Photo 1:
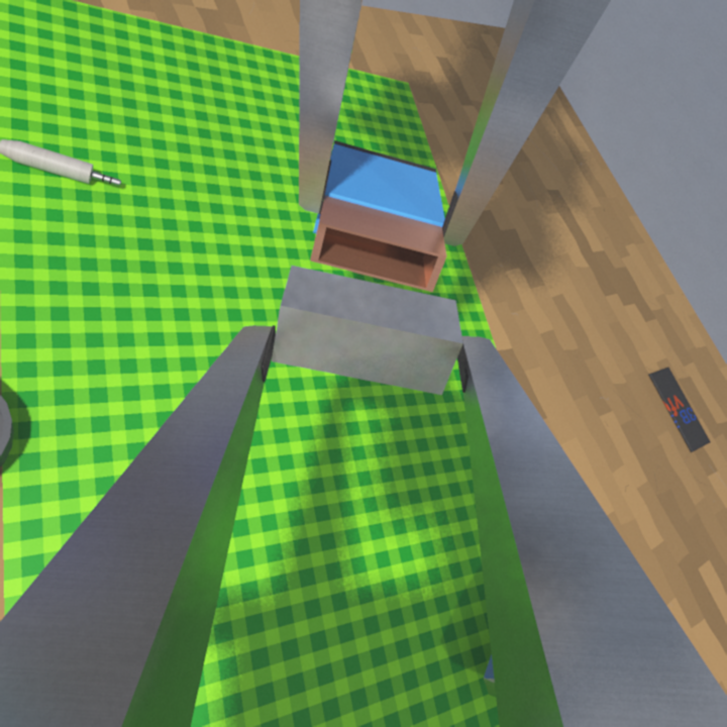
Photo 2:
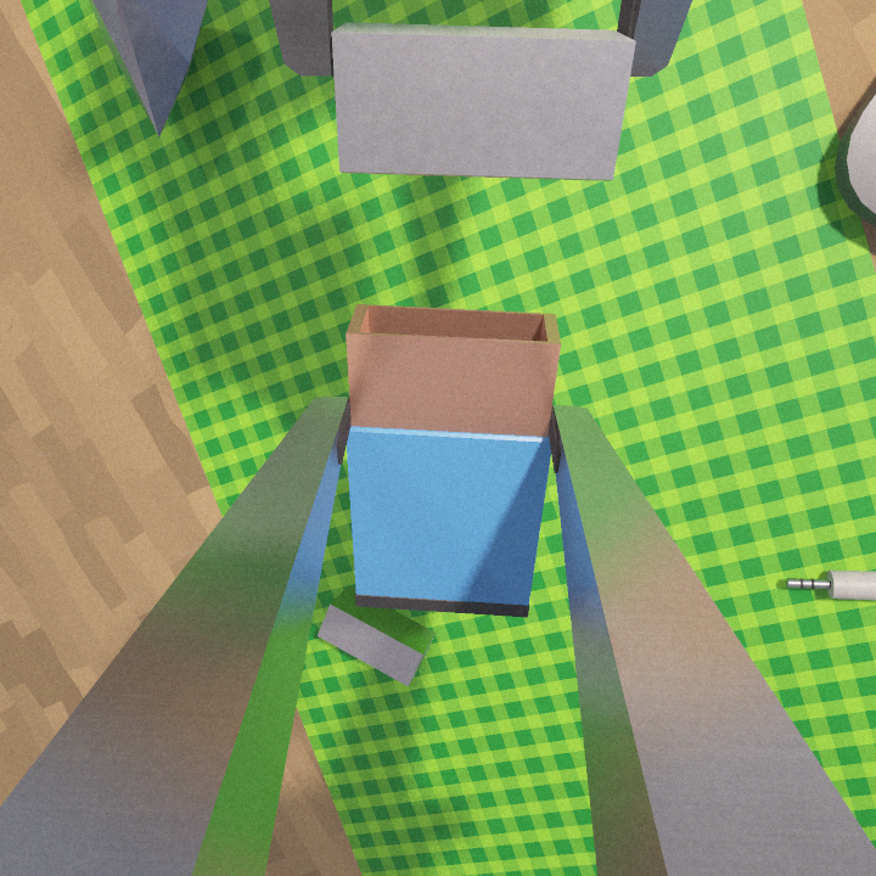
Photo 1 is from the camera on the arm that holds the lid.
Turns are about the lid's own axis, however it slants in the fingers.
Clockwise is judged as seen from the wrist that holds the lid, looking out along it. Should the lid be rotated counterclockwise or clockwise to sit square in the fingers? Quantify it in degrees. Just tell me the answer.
10° counterclockwise

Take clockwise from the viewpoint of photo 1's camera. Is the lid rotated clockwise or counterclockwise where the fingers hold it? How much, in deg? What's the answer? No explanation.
10° clockwise

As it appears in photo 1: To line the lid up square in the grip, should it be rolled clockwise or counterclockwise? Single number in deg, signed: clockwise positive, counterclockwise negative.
-10

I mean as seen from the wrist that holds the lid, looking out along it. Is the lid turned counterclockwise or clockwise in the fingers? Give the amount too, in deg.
10° clockwise
